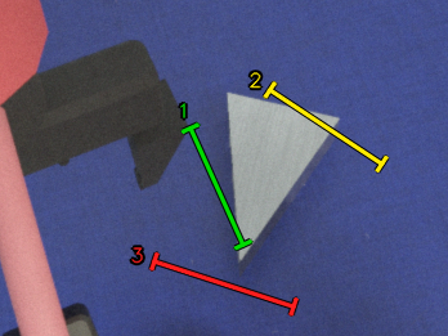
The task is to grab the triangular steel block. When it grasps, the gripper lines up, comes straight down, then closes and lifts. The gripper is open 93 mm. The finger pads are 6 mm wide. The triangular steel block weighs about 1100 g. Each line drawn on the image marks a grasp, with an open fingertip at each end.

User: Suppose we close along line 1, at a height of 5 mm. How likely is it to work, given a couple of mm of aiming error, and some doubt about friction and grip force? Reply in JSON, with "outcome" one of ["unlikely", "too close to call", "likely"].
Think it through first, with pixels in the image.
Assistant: Open fingertips: (190, 128) and (243, 244)
Way in: a finger hits the triangular steel block at (247, 229).
Answer: {"outcome": "unlikely"}
